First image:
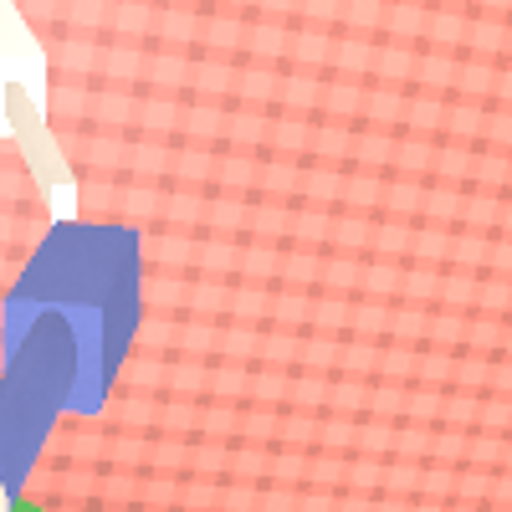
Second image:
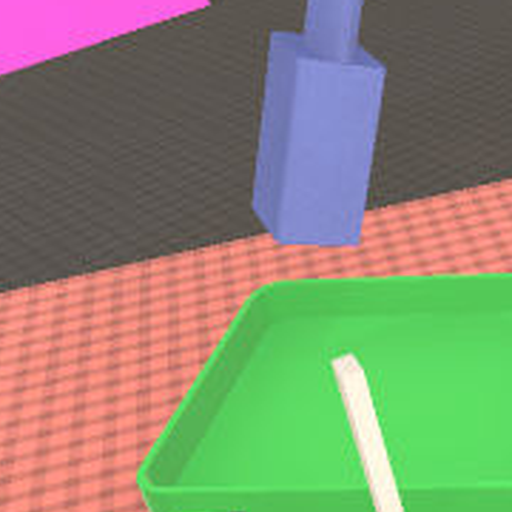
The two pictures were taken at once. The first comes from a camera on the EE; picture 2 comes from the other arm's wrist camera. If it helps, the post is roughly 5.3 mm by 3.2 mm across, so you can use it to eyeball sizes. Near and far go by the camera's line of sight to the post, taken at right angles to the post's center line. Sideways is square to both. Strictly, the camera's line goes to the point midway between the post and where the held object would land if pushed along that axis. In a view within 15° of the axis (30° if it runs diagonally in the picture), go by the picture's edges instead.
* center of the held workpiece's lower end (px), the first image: (96, 273)
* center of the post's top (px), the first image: (66, 202)
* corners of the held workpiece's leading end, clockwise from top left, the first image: (52, 219), (142, 227), (140, 326), (52, 318)
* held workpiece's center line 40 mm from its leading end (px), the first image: (17, 421)
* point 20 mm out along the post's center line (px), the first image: (92, 256)
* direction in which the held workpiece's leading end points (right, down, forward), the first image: [0.27, -0.46, 0.85]
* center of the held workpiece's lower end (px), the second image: (304, 227)
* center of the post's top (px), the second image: (347, 365)
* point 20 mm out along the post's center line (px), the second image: (312, 247)
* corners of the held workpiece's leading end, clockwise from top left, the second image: (250, 207), (330, 211), (360, 247), (276, 244)
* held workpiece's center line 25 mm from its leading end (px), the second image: (329, 44)
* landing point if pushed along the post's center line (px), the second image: (344, 361)
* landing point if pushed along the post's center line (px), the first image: (66, 211)

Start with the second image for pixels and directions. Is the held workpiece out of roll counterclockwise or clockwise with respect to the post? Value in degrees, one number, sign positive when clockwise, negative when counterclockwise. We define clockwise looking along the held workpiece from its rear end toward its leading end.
-0.5

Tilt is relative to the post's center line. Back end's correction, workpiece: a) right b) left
b

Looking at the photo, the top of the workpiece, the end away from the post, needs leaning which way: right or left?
left

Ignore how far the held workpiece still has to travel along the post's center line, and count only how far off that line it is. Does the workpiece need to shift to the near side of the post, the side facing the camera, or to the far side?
near

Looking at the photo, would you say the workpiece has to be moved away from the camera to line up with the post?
No

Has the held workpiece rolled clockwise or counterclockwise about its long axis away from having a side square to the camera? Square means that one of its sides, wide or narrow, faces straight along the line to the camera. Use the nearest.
counterclockwise

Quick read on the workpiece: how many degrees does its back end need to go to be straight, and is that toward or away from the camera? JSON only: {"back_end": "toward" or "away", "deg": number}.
{"back_end": "toward", "deg": 4.6}

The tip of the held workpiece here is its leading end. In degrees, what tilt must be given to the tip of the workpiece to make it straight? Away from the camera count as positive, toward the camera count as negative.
+4.6°

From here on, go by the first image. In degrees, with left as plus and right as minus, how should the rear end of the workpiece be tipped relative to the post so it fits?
-20.2°

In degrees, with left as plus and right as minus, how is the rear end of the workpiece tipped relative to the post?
+20.2°
